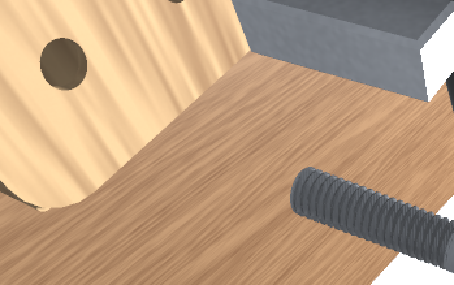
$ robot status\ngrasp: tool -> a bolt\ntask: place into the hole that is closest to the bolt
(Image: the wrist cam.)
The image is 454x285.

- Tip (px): [303, 190]
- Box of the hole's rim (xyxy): [40, 38, 87, 90]
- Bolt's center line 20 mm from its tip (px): [379, 218]
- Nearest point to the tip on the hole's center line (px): [312, 171]
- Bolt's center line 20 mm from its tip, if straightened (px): [374, 221]
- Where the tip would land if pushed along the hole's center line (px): [55, 81]
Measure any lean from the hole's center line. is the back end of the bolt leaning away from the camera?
yes
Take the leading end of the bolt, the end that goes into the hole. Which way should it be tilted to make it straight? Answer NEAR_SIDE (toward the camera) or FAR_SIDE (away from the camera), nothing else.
FAR_SIDE
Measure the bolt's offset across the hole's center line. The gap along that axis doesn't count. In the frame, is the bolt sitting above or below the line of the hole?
Below
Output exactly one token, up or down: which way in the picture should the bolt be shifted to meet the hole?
up
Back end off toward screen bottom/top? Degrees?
Toward screen top, 3°
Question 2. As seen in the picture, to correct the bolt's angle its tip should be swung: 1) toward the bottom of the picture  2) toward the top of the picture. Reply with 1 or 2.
2
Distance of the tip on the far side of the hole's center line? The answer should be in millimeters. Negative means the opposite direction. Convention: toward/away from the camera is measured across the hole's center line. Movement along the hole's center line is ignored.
-0.8
